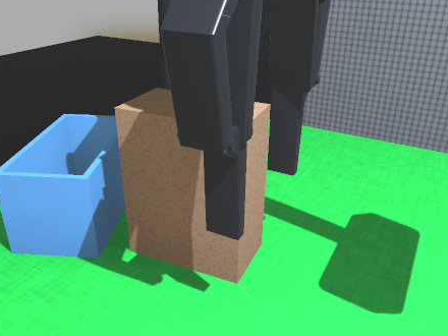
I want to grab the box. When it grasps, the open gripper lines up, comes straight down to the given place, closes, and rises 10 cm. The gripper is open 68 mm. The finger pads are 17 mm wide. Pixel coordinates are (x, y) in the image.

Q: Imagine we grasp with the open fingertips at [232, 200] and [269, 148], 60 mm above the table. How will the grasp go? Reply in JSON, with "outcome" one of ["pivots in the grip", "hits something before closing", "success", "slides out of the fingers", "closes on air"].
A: {"outcome": "success"}
